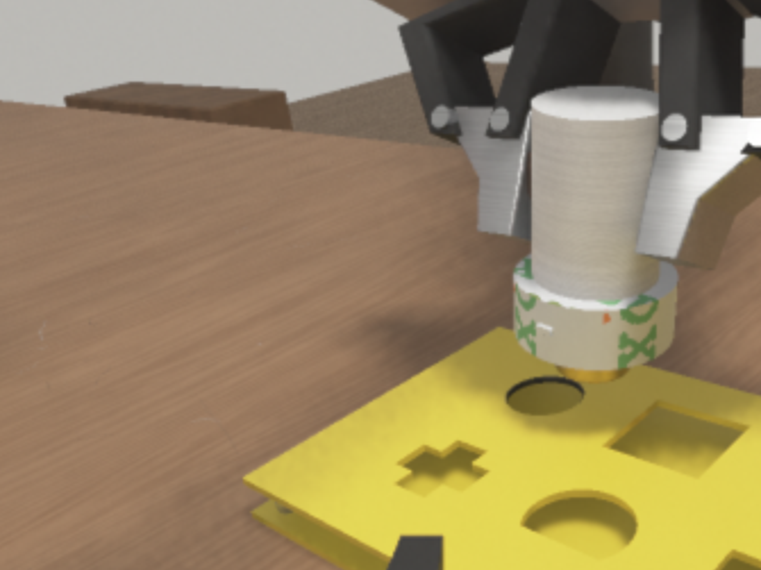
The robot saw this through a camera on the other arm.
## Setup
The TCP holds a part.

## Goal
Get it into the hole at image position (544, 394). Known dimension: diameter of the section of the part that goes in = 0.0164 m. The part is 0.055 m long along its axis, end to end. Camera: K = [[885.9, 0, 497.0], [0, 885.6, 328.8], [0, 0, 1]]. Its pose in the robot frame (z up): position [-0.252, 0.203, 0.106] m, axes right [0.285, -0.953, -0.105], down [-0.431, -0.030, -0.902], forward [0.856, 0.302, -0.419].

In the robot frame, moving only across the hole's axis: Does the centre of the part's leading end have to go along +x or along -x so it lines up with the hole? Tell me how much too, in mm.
+x, 1 mm
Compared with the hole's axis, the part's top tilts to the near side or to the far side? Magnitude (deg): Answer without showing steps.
near side, 3 degrees
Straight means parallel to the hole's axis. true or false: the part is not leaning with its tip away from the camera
false
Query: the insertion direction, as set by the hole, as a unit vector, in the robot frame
[0.00, 0.00, -1.00]
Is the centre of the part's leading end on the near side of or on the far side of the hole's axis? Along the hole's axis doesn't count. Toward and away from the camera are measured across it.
near side
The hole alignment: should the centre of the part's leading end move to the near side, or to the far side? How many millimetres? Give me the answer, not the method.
far side, 4 mm
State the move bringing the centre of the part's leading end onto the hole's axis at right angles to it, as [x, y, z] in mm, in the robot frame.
[1.4, 11.5, 0.0]
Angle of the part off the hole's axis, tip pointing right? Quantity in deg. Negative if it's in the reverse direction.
-5
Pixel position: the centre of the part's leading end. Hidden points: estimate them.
(592, 363)
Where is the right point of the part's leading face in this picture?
(629, 363)
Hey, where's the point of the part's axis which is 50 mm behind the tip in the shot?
(599, 129)
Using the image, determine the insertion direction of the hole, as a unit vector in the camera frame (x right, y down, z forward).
[0.10, 0.90, 0.42]
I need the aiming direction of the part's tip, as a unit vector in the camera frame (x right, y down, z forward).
[0.02, 0.88, 0.48]
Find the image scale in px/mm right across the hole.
4.5
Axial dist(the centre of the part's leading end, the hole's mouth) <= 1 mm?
no
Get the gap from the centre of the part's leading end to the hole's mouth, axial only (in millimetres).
9 mm
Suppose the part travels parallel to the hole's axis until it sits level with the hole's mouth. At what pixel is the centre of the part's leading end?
(594, 400)
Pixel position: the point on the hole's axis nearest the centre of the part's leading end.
(541, 358)
